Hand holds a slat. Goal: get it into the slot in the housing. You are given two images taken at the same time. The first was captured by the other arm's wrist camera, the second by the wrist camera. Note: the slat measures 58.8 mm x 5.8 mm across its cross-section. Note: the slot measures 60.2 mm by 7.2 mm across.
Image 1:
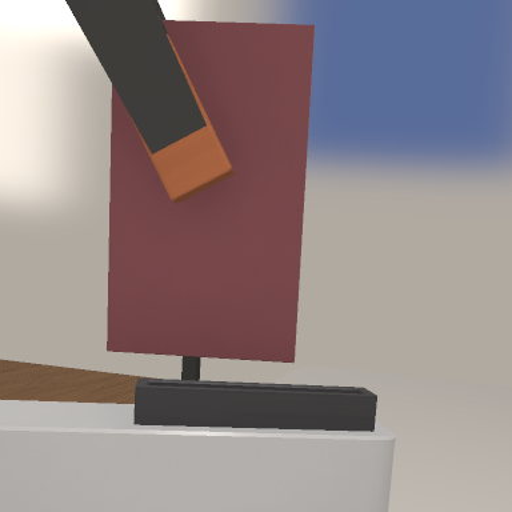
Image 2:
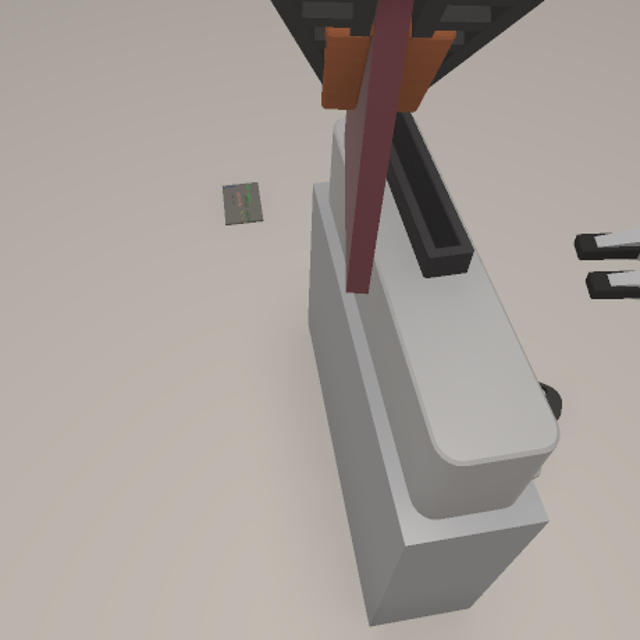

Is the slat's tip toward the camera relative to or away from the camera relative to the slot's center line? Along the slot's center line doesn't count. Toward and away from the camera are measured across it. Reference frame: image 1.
Away
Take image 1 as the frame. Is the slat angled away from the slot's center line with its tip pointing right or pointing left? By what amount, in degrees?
Right, 1°
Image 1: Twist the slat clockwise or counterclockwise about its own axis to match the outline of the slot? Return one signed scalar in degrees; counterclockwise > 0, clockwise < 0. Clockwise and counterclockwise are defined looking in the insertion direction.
13
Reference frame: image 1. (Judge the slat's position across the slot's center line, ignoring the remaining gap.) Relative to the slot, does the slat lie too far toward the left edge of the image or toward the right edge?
It lies too far toward the left edge.
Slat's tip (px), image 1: (201, 356)
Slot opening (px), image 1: (257, 387)
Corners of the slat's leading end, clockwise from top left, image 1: (106, 351), (112, 349), (294, 360), (294, 363)
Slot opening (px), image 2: (415, 169)
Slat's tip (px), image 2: (354, 204)
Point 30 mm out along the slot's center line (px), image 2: (429, 98)
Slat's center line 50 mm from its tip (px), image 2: (369, 74)
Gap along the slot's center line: 0.0048 m
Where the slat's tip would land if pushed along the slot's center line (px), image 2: (353, 214)
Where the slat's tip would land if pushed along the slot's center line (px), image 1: (200, 371)
